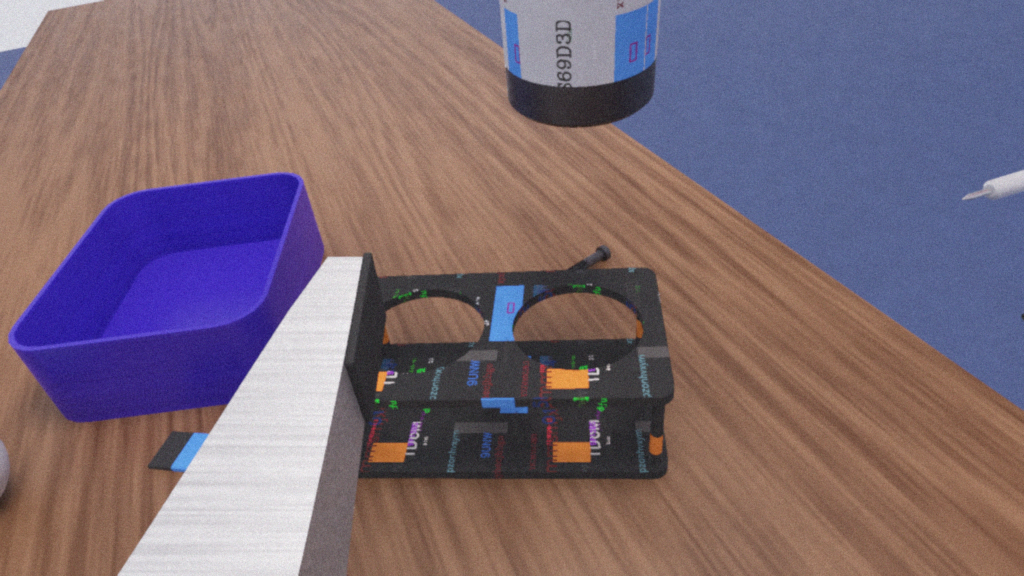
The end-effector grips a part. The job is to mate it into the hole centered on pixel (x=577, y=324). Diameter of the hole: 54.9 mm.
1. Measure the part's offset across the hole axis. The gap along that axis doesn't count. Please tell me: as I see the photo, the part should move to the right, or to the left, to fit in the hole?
To the left
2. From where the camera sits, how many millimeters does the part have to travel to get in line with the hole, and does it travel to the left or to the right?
4.2 mm, to the left
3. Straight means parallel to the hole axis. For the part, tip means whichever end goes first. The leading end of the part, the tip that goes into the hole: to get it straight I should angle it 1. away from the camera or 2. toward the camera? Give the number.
2
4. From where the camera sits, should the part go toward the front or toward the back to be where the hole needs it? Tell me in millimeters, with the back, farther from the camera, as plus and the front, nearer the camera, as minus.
-25.9 mm
